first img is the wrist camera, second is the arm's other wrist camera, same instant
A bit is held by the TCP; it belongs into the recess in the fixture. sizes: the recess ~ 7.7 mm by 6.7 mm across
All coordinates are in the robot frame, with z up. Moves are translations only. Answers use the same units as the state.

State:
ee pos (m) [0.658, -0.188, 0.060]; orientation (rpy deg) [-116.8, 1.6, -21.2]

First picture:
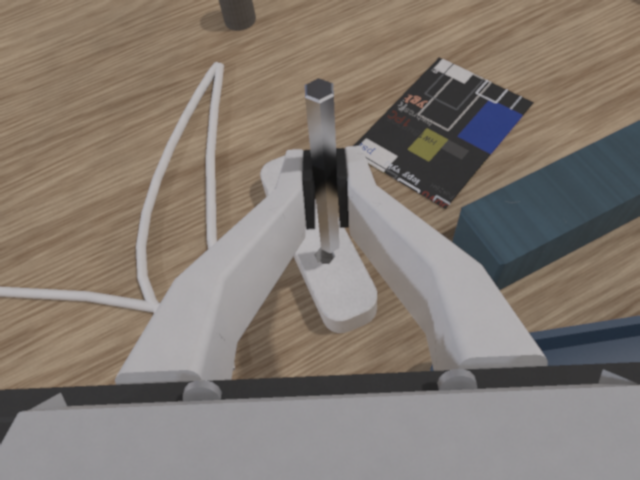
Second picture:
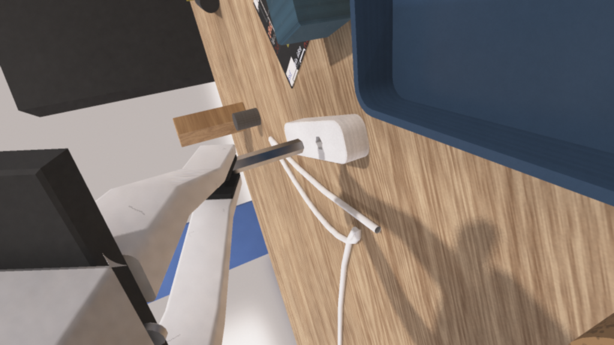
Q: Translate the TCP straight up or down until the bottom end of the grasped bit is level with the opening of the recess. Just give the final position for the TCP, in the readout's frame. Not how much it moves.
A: [0.658, -0.188, 0.050]
